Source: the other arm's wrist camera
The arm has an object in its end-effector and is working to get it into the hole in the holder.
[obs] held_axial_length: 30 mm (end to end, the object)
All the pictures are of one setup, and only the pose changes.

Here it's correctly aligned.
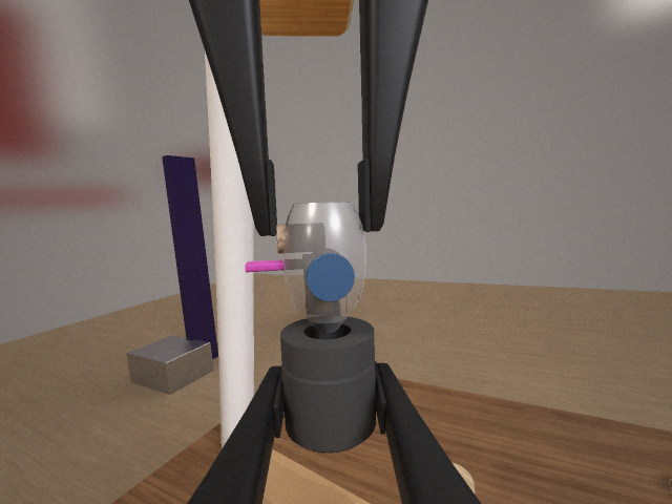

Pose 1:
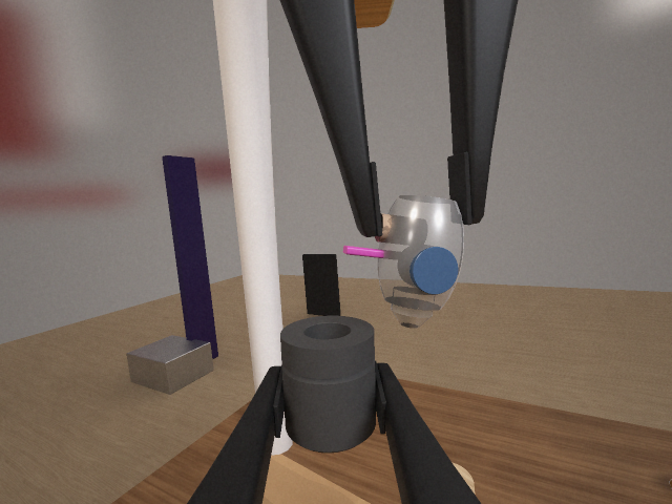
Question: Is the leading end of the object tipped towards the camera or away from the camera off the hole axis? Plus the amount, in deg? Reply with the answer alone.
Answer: Towards, 4°

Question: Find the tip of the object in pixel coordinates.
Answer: (409, 325)

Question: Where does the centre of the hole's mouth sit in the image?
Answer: (327, 330)

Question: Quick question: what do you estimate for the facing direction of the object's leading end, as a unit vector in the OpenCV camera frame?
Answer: [-0.12, 0.99, 0.06]

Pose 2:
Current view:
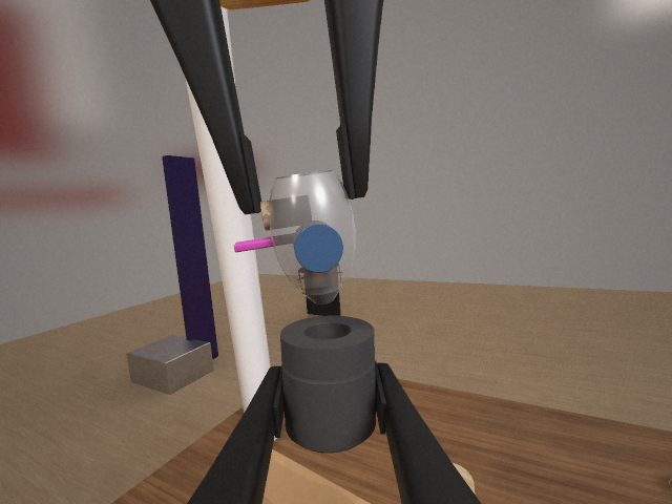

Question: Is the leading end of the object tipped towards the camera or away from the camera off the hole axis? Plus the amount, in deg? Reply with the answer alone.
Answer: Away, 3°

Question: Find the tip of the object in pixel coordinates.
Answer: (323, 301)

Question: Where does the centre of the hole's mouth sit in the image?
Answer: (327, 330)

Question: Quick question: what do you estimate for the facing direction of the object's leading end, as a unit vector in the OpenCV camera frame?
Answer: [0.14, 0.97, 0.19]
